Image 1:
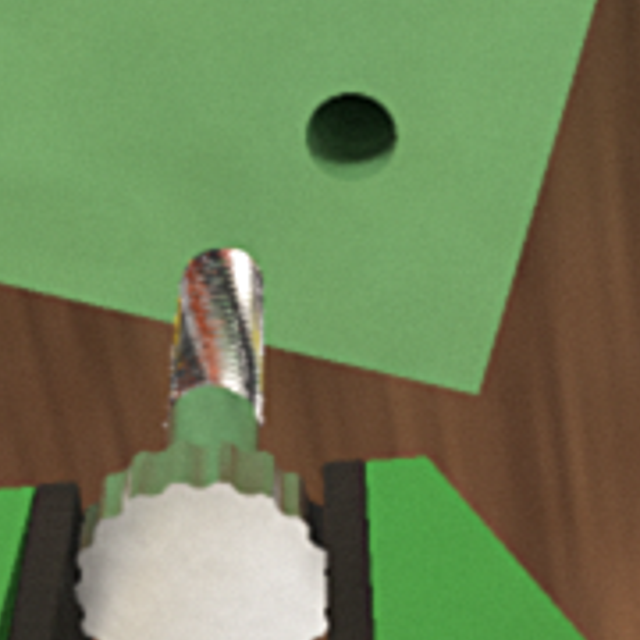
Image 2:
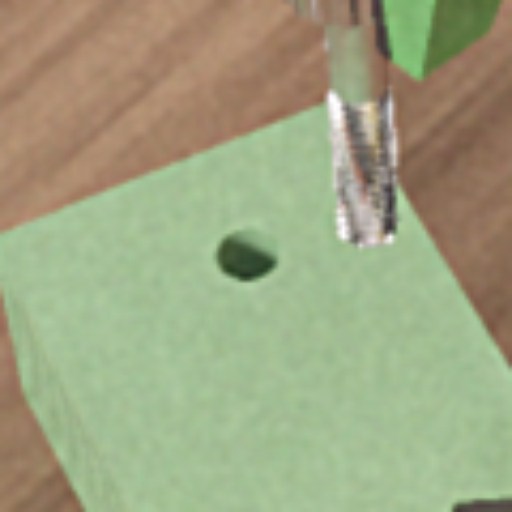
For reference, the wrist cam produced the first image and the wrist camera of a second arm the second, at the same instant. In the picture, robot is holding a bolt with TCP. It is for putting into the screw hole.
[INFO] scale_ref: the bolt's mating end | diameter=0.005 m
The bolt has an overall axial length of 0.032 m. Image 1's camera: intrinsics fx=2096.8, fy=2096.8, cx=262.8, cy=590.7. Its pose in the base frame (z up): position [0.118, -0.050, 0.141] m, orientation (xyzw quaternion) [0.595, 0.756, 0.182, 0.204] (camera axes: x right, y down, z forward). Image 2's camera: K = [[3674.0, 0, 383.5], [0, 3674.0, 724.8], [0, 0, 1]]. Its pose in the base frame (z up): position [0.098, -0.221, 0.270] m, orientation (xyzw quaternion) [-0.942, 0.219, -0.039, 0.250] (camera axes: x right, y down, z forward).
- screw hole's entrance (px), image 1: (351, 137)
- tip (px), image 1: (222, 283)
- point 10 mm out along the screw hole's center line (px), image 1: (341, 198)
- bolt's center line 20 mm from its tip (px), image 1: (211, 458)
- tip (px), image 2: (368, 227)
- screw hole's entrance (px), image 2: (247, 254)
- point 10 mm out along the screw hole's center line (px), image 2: (239, 180)
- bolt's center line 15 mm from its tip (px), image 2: (360, 97)
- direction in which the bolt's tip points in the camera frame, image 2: [0.04, 0.57, 0.82]
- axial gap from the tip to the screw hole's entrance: 4.8 mm
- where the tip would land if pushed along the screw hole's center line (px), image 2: (371, 262)
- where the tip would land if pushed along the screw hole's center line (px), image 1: (230, 252)

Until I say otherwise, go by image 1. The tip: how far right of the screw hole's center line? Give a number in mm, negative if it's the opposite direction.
-5.5

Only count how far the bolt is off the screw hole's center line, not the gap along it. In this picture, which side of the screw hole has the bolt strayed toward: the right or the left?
It has strayed toward the left.

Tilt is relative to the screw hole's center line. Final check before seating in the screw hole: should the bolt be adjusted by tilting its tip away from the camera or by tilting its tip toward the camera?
It should be adjusted by tilting its tip 2° away from the camera.

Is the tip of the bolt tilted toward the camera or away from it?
toward

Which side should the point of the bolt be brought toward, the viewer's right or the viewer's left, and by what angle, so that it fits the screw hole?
The viewer's right, 5°

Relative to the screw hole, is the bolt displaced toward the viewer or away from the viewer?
Away from the viewer

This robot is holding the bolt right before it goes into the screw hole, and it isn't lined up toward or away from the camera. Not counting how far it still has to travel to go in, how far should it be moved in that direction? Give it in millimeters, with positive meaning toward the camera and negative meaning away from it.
+8.7 mm
